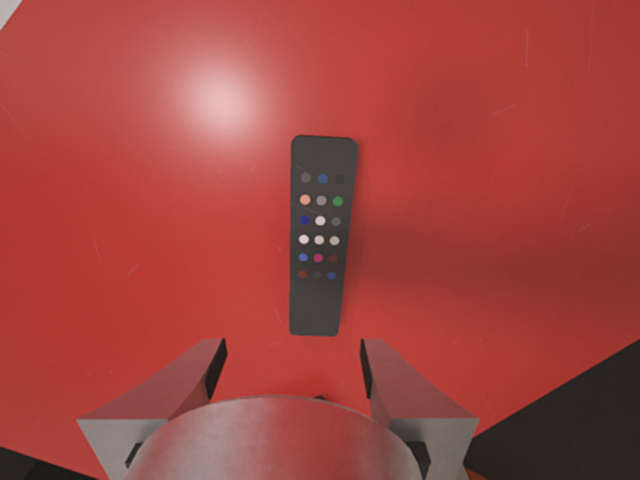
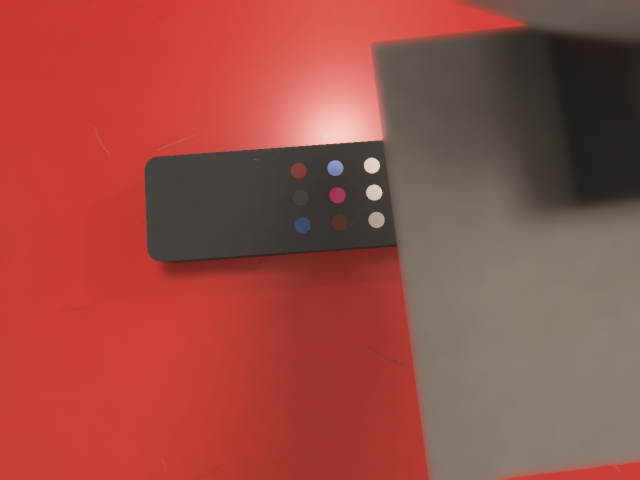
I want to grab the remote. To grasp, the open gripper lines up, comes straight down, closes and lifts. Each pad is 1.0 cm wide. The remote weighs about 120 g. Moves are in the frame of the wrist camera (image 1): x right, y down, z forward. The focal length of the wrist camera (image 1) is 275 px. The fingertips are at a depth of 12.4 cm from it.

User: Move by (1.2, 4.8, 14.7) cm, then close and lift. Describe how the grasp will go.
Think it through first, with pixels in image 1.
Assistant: Open fingertips: (290, 337) and (350, 337)
Their height above the table: 0.8 cm
Way in: clear.
Between the pads: nothing. They close 0.6 cm to the side of it.
Answer: The fingers miss it, and close on air.

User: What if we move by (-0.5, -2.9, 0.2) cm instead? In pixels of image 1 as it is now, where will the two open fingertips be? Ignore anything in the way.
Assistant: (217, 281) and (348, 281)

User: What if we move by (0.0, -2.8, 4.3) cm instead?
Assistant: (250, 271) and (349, 272)

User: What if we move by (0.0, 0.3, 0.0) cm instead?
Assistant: (226, 353) and (359, 353)
